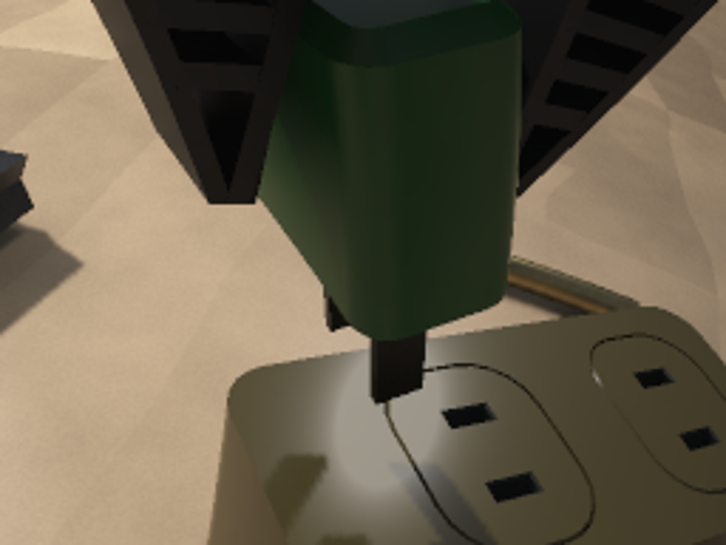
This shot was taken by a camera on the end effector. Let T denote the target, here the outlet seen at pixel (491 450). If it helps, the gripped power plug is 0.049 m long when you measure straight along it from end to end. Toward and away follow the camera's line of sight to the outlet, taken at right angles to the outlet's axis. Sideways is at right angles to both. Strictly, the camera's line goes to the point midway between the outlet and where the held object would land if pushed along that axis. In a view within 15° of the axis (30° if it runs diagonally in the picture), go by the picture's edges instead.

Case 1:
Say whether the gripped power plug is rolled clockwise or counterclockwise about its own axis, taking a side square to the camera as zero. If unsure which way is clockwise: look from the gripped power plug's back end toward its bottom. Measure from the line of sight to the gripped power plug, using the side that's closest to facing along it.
Counterclockwise

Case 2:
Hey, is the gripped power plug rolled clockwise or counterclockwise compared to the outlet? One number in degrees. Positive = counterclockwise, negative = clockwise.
0

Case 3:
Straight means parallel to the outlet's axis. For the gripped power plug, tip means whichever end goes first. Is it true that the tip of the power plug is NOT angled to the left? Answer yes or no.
yes

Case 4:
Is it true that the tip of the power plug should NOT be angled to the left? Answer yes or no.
no

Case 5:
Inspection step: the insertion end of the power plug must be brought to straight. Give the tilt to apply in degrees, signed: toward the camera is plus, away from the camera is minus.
10°

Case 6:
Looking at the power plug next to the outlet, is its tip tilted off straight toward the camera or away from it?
Its tip is tilted off away from the camera.
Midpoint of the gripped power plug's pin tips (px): x=372, y=357
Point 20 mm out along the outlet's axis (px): x=540, y=332
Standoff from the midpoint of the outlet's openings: 11.7 mm
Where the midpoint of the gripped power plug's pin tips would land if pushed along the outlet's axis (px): x=354, y=425
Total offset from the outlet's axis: 19.5 mm
